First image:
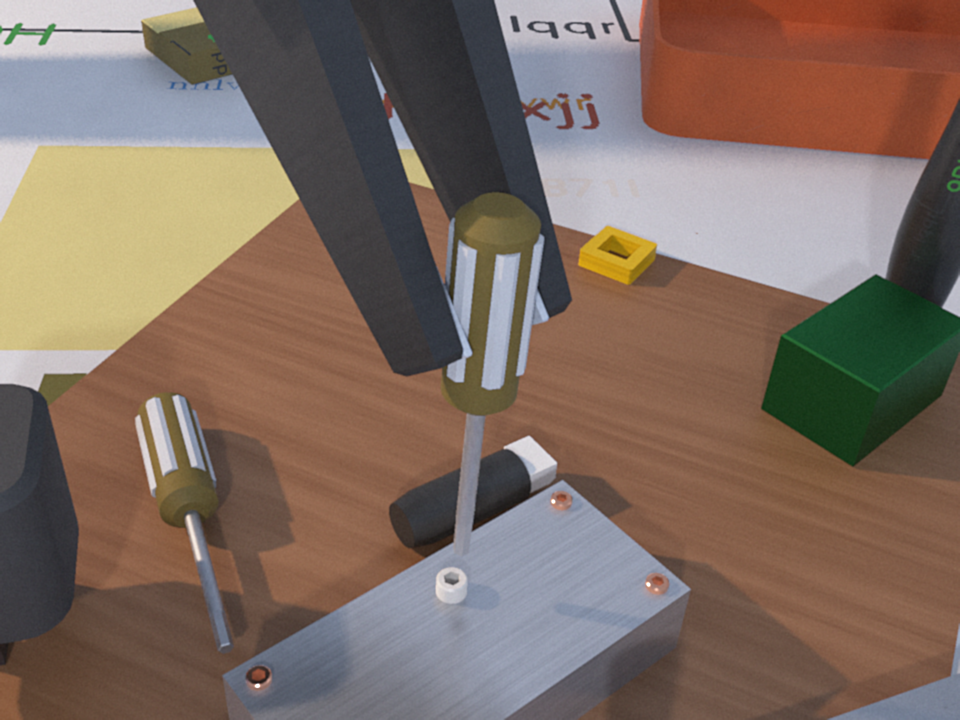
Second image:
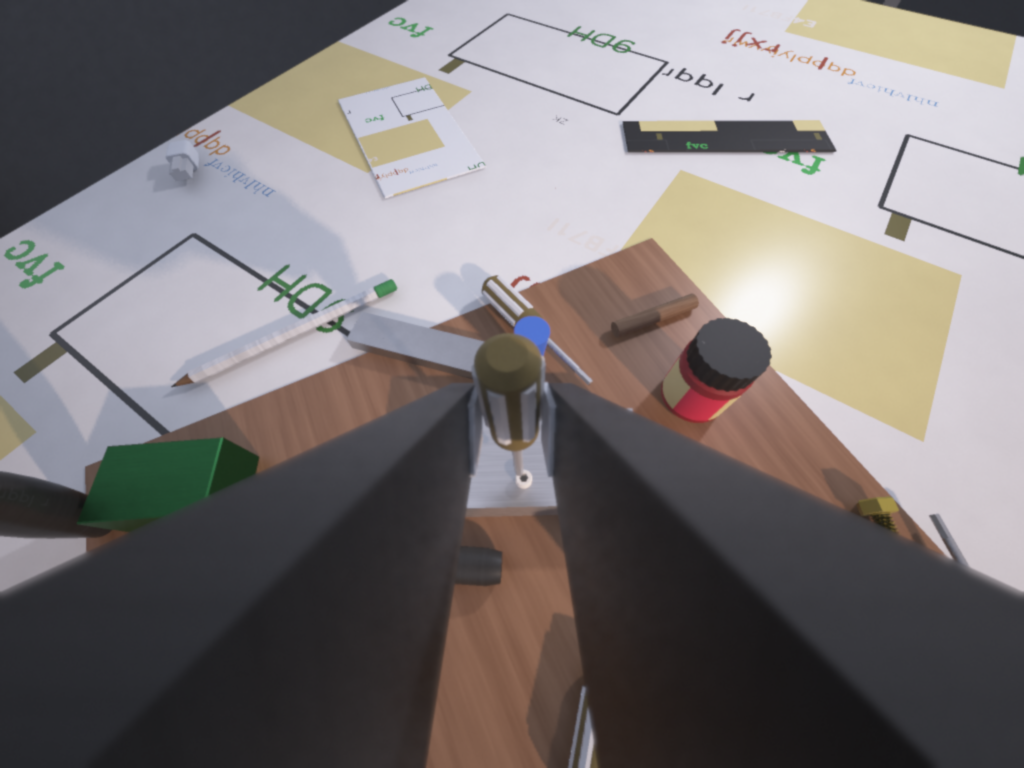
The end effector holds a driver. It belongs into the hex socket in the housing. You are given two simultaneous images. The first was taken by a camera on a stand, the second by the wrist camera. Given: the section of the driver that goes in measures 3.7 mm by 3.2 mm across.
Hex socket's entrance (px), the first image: (452, 578)
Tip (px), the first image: (460, 550)
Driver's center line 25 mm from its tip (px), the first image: (470, 469)
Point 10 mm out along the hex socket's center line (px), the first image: (453, 548)
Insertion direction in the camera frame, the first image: [-0.04, 0.78, 0.63]
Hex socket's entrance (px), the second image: (523, 477)
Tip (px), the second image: (519, 472)
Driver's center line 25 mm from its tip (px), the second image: (517, 451)
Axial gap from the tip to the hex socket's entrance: 8.1 mm
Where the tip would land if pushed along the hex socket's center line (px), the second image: (519, 477)
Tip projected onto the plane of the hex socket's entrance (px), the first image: (459, 574)

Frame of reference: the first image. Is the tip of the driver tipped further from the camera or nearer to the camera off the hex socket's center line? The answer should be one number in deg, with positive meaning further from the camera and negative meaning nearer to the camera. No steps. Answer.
0

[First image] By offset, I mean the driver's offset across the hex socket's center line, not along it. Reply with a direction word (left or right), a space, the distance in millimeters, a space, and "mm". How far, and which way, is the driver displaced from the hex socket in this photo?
right 1.6 mm

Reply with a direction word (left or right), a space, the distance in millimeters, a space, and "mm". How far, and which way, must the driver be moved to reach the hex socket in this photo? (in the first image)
left 1.6 mm

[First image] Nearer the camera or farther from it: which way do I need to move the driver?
Nearer the camera.

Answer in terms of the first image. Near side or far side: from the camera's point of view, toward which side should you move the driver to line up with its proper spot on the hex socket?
Near side

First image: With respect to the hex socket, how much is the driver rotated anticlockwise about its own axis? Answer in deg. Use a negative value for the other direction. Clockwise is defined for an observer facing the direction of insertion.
-1
